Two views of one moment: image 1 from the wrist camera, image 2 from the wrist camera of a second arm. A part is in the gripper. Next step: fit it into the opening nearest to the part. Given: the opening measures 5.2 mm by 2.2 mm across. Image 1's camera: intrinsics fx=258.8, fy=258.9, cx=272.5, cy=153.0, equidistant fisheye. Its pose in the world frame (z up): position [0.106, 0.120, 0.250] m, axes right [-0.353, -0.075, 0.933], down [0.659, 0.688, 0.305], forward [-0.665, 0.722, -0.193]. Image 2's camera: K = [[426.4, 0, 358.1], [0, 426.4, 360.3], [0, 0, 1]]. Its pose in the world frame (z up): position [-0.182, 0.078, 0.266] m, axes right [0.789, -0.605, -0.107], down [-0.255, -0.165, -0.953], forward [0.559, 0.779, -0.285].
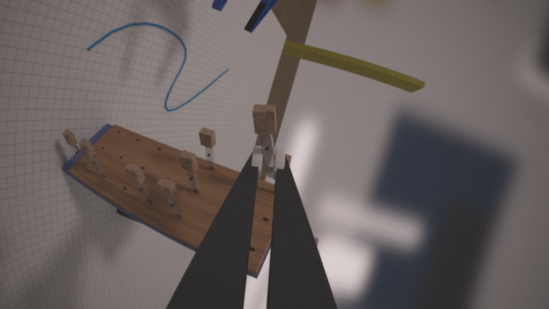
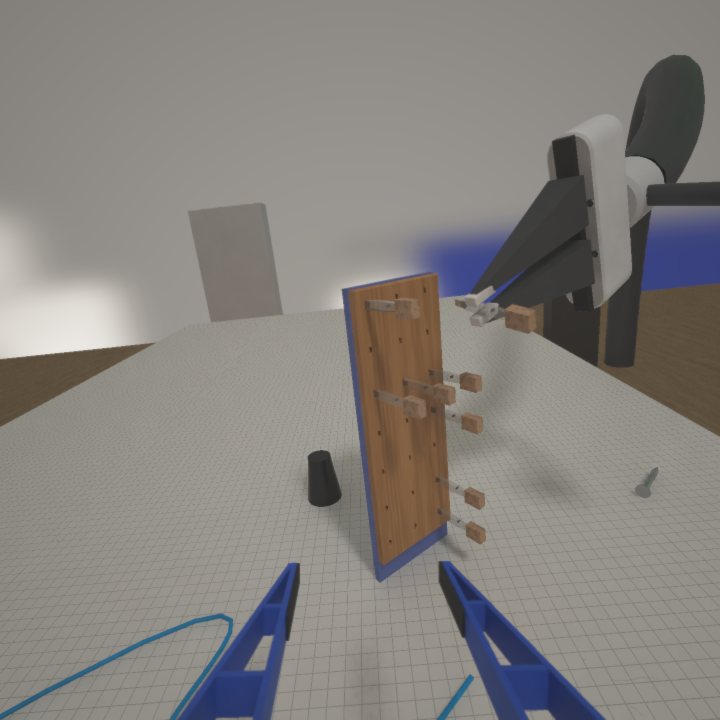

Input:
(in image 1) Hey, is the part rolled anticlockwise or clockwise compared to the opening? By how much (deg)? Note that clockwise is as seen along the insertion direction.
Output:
Hard to tell from this view: probably between 9° clockwise and 36° anticlockwise. A closer look or another angle would help.
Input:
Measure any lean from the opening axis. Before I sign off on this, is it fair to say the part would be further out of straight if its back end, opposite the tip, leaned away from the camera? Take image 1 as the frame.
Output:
Yes
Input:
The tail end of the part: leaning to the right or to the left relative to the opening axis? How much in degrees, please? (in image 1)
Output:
8° left
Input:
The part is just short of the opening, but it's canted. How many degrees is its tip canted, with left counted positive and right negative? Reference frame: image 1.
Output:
-8°
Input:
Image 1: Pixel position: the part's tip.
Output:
[270, 176]
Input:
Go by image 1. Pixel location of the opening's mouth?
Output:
[265, 219]
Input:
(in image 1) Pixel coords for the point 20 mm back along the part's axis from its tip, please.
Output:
[268, 152]
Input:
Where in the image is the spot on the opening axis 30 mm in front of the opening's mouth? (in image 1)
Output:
[267, 198]
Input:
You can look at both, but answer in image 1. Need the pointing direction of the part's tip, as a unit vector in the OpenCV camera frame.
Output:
[0.06, 0.73, 0.68]
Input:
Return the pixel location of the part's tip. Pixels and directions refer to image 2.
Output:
[455, 301]
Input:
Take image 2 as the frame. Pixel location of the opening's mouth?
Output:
[397, 297]
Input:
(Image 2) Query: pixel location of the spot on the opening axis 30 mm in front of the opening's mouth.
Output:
[429, 299]
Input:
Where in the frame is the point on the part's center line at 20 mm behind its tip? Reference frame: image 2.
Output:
[483, 309]
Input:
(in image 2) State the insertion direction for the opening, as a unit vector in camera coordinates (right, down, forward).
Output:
[-0.60, -0.17, 0.78]
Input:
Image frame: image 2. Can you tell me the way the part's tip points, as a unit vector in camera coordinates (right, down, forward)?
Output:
[-0.61, -0.31, 0.73]
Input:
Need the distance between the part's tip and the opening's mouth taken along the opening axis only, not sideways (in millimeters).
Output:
52.2
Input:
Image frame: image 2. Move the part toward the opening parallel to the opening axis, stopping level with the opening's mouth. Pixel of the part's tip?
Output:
[395, 297]
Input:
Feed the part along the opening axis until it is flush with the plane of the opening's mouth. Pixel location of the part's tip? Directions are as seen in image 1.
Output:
[266, 218]
